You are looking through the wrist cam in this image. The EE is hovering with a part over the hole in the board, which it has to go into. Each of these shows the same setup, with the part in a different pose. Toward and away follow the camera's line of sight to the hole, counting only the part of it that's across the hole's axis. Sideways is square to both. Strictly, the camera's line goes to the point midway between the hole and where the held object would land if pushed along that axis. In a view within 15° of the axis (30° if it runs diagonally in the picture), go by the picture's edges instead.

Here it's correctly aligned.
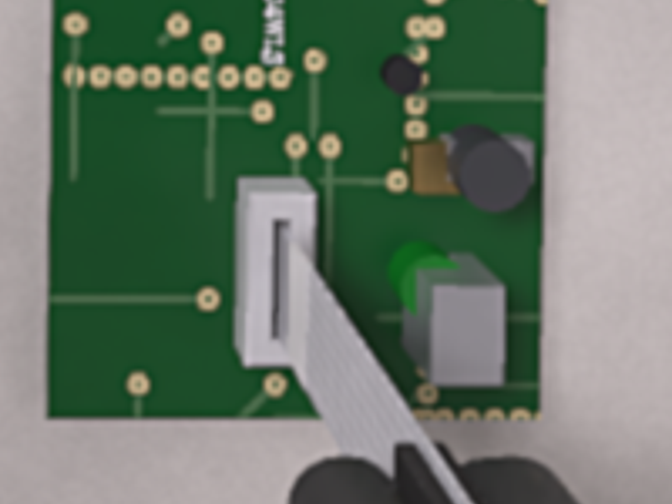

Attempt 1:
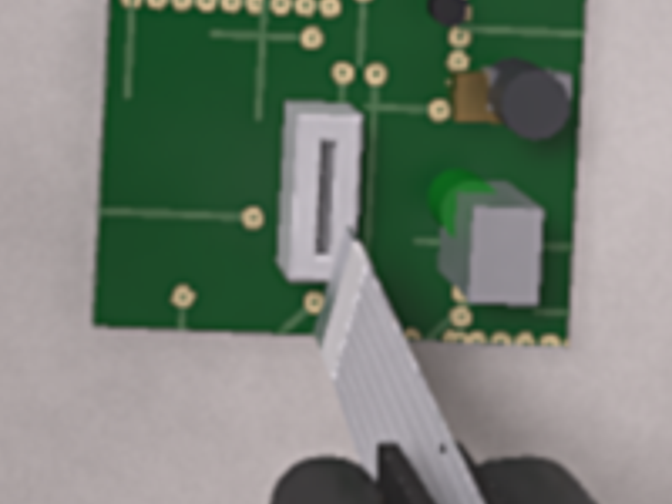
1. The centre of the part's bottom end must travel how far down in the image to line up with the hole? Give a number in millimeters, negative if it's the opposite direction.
-5

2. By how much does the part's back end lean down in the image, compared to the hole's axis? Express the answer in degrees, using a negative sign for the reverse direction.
0.7

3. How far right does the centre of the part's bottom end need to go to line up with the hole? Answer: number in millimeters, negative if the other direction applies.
1

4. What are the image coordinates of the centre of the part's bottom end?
[333, 279]

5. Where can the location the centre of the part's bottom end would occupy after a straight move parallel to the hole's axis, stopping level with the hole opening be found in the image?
[318, 258]

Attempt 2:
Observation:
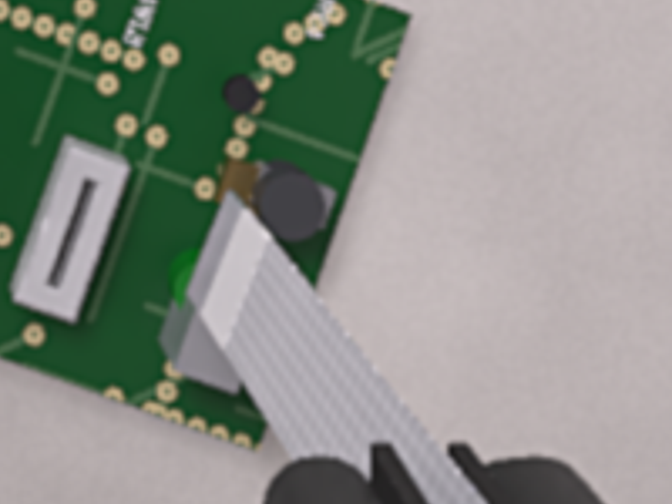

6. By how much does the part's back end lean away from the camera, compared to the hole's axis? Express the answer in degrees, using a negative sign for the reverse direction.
11.0

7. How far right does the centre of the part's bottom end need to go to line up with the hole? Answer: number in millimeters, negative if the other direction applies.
-11

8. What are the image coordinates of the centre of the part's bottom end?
[210, 242]

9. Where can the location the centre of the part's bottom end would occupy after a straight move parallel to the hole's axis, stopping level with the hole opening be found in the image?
[189, 211]

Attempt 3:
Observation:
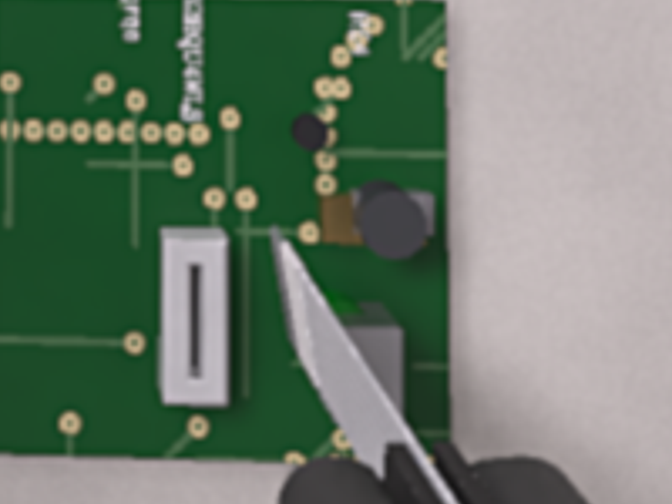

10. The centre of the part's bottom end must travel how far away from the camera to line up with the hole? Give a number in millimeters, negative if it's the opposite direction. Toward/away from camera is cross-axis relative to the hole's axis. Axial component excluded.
3

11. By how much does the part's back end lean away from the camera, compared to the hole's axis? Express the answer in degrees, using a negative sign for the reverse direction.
6.5

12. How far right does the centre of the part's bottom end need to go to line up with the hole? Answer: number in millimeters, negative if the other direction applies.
-9

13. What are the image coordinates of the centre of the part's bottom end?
[282, 282]

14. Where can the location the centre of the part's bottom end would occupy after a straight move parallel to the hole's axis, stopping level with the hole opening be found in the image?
[263, 250]

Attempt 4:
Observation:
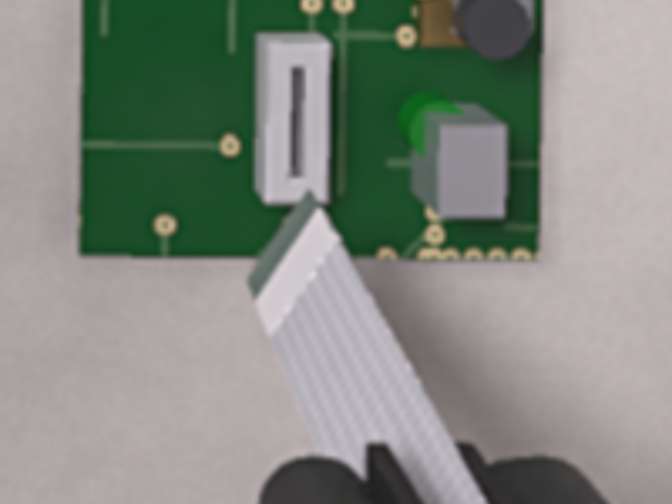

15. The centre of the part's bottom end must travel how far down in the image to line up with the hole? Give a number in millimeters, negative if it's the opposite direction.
-7

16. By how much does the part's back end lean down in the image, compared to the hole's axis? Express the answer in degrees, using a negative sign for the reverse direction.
6.2

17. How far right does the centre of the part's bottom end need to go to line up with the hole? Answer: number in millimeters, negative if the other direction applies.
4

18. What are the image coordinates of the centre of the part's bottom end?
[279, 236]

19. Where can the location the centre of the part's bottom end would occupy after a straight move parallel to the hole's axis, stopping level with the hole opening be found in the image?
[255, 199]
